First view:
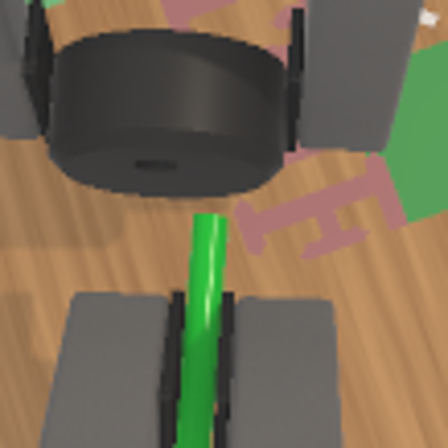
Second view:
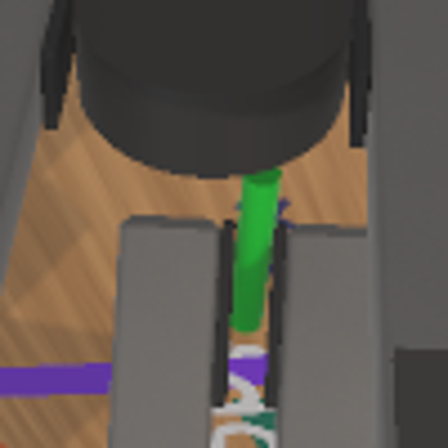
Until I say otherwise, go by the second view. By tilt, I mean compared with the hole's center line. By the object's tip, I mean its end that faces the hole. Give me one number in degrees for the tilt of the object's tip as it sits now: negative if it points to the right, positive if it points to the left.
-2°
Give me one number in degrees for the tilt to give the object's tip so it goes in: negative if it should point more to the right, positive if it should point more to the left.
+2°
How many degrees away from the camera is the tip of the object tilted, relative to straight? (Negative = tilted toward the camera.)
-2°
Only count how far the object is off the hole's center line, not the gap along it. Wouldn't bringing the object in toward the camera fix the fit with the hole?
No
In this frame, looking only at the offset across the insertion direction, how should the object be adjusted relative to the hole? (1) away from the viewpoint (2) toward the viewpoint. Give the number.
1
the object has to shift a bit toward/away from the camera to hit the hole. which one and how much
away, 1.4 mm
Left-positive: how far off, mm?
-8.0 mm
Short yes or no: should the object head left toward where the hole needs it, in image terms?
Yes
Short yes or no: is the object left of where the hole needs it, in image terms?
No
